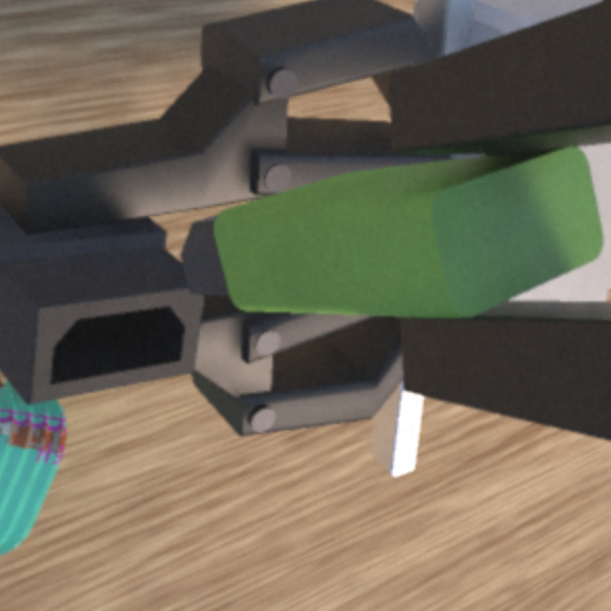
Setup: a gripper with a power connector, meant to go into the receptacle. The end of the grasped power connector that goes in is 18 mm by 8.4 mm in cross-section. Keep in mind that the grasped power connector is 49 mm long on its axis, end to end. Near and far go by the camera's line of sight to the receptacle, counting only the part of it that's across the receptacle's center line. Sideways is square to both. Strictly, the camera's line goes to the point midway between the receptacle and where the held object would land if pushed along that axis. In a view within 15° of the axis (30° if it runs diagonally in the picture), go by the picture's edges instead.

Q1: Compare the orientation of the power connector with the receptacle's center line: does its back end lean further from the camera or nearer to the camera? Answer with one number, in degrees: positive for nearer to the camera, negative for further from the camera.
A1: 16

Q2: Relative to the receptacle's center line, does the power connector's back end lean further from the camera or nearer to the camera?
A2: Nearer

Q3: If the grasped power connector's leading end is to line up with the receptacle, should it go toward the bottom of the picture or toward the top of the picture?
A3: Down

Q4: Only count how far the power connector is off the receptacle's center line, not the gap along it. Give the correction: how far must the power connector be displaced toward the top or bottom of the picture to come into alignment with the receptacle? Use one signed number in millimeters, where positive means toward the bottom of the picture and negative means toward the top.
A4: +20 mm

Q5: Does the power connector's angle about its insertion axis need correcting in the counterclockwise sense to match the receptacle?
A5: No.

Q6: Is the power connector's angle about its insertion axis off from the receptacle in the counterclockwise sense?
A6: Yes.
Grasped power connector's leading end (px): (242, 241)
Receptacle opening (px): (121, 342)
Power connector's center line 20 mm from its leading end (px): (337, 236)
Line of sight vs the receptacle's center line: 39 deg
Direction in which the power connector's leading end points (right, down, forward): [-0.67, 0.03, 0.74]
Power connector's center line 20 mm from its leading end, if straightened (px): (333, 308)
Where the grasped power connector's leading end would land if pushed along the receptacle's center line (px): (200, 210)
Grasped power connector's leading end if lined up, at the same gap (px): (158, 380)
